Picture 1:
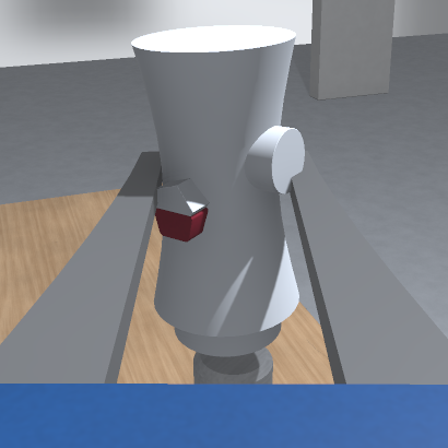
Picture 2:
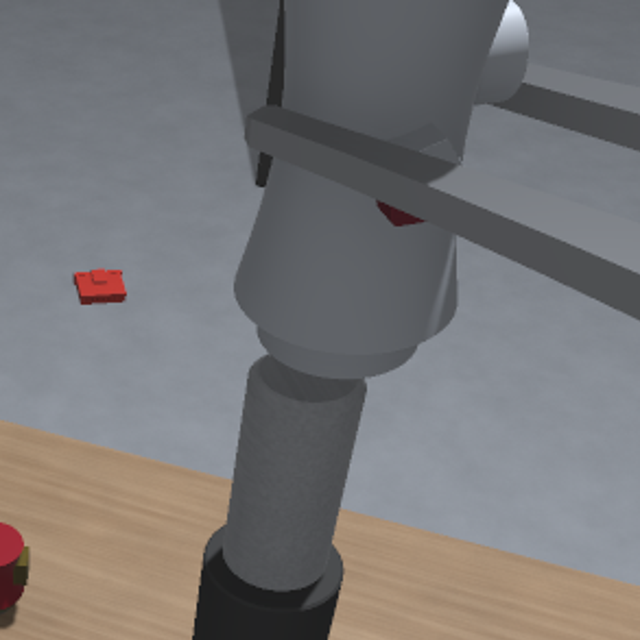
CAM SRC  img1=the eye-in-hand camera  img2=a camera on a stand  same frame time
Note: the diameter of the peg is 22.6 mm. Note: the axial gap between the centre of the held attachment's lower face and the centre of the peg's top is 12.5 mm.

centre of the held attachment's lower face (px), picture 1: [227, 325]
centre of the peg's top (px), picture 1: [233, 354]
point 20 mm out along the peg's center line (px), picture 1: [232, 291]
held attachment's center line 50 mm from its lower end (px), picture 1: [219, 150]
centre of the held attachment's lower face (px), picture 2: [336, 332]
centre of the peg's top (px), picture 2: [308, 373]
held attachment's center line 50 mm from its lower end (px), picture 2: [381, 70]
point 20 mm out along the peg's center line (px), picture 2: [324, 284]
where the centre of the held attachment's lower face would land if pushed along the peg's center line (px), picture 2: [325, 386]
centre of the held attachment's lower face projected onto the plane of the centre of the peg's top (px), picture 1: [228, 364]

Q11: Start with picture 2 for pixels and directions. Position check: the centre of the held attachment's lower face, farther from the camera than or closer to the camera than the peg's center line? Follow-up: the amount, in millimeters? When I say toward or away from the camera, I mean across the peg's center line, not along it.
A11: closer, 3.5 mm

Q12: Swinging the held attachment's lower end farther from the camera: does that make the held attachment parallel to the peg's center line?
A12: no

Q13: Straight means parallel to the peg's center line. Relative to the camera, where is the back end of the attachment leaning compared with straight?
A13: Toward the camera

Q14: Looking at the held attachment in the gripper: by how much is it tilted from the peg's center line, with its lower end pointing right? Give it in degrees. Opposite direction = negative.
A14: 1
